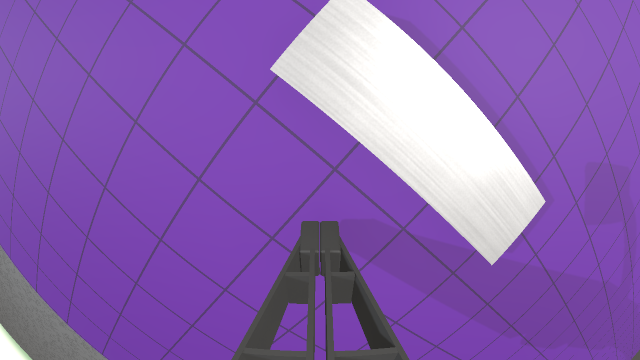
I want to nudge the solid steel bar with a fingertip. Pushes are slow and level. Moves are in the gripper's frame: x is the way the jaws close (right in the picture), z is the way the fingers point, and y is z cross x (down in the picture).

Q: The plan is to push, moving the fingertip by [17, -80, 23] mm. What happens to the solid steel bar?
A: It slides, and turns clockwise by about 30° (seen from above).

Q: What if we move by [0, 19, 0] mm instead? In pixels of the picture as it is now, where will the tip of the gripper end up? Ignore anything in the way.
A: [320, 264]

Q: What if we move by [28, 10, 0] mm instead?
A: [383, 249]
